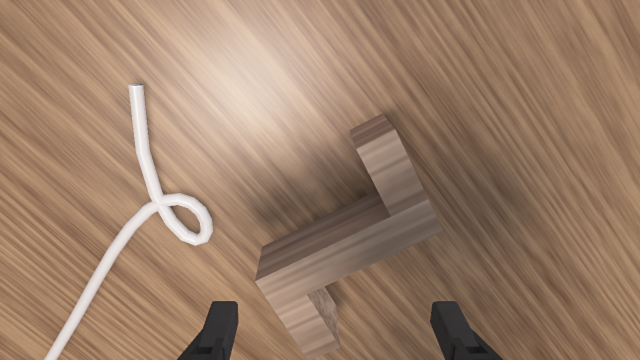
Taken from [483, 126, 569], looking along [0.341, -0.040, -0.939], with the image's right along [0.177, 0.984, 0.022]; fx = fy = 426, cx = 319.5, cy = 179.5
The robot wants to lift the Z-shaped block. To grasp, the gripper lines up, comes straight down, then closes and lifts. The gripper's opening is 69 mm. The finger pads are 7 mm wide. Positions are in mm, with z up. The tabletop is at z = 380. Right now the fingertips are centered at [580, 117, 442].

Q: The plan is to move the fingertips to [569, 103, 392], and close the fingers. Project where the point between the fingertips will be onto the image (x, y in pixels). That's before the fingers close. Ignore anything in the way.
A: [296, 228]

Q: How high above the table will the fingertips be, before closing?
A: 12 mm

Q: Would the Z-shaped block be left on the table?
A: Yes.

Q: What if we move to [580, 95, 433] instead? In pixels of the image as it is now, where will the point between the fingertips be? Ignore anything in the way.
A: [276, 306]
